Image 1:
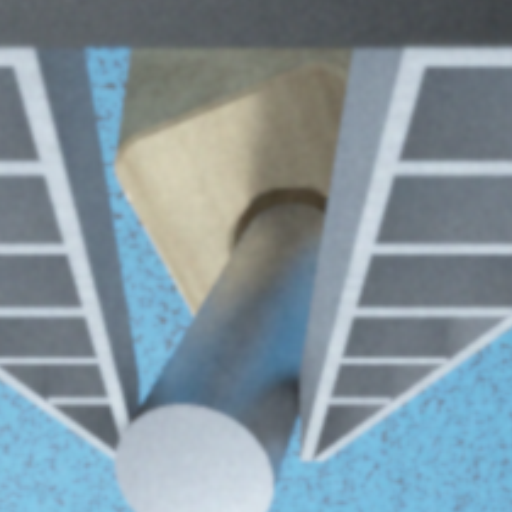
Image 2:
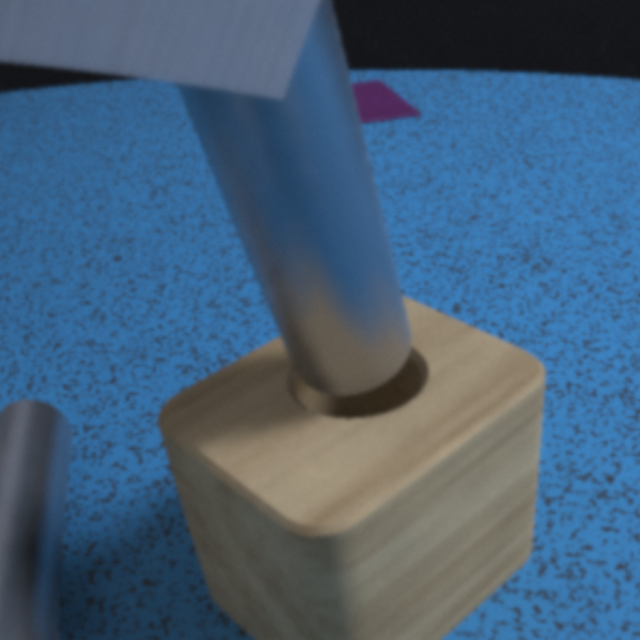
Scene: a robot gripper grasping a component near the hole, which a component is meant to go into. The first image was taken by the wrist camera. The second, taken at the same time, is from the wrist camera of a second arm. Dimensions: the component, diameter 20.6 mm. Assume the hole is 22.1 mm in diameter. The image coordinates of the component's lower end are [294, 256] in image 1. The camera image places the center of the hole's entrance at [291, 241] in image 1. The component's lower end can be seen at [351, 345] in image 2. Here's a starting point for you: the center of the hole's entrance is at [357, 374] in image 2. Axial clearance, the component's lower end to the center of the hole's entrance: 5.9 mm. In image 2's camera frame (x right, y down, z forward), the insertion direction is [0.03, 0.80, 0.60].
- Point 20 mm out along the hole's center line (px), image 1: [296, 304]
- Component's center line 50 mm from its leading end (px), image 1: [239, 376]
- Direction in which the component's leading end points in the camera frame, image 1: [0.22, -0.52, 0.83]
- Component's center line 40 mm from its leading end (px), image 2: [289, 157]
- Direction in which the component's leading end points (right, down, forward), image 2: [0.14, 0.58, 0.80]
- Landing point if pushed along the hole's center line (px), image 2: [354, 374]
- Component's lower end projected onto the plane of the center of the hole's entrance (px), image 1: [292, 239]
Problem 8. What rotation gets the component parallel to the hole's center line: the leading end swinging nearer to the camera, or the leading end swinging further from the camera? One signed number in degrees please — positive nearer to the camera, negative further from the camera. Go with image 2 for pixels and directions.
16
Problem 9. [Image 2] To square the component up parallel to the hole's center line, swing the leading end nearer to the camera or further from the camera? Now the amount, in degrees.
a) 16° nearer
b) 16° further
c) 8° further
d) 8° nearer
a
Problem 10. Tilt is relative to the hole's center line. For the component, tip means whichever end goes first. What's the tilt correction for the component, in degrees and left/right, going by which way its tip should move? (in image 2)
9° left
